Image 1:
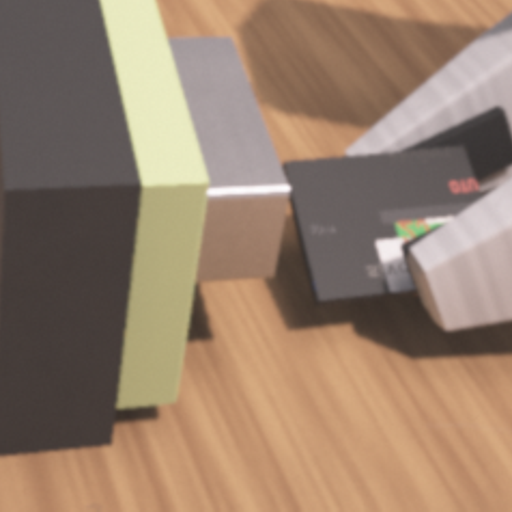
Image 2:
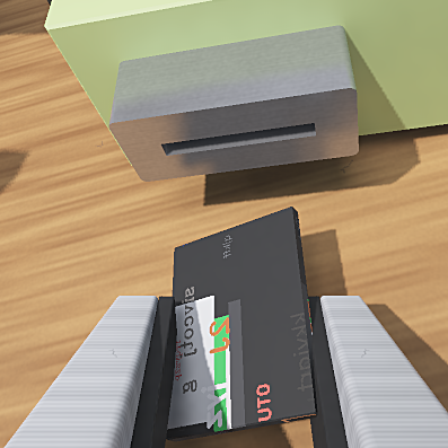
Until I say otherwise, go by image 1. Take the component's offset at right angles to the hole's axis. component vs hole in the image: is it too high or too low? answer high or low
low
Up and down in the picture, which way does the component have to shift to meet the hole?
Up
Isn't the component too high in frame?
No
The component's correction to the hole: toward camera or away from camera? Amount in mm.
Toward camera, 6.1 mm.
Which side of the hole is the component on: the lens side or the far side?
the far side
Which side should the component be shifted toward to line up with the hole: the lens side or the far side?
the lens side
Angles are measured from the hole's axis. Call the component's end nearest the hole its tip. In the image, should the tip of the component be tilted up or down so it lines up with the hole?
up
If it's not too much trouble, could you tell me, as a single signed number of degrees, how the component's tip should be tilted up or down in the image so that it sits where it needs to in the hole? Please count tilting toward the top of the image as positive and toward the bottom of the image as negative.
+2°
